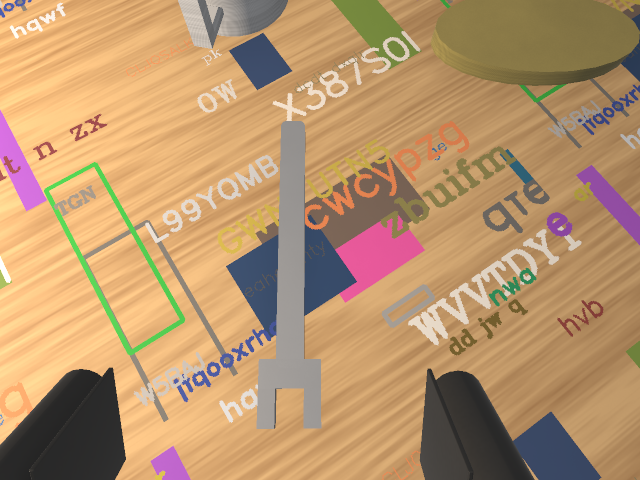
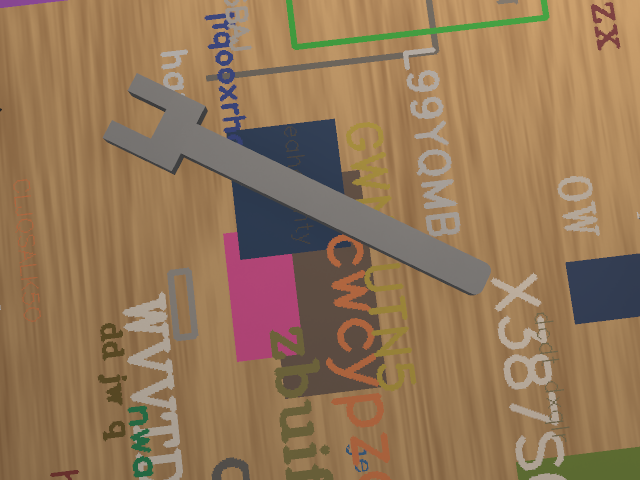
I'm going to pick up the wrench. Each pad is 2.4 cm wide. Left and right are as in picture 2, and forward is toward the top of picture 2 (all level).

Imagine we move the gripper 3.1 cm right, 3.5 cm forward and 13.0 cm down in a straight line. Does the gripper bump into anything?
No.
